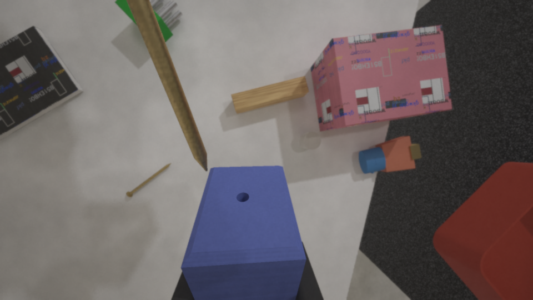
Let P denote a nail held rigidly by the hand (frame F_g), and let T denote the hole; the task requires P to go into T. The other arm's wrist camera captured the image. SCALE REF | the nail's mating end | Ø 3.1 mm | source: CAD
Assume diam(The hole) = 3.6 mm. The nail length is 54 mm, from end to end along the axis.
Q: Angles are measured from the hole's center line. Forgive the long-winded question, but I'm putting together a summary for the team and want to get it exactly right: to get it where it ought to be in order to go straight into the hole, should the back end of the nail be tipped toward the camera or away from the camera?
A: Toward
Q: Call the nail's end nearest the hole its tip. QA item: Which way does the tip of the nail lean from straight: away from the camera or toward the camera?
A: The tip leans 2.7° toward the camera.
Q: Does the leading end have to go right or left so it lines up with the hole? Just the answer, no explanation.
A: right
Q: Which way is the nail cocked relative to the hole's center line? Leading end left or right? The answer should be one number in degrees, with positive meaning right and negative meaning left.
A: 9.4
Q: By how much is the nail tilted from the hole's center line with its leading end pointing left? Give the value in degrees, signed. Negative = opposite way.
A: -9.4
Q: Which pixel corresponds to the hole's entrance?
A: (242,197)
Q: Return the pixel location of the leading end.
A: (206,170)
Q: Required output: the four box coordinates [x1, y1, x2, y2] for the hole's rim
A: [236, 192, 249, 201]
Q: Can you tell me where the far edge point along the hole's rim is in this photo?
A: (241,192)
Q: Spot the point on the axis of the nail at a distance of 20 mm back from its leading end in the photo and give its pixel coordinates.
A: (173,88)
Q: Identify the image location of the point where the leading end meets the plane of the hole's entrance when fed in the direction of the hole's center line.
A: (212,201)
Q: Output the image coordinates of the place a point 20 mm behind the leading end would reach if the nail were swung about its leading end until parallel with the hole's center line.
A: (191,87)
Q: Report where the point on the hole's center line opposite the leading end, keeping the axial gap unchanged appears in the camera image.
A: (241,167)
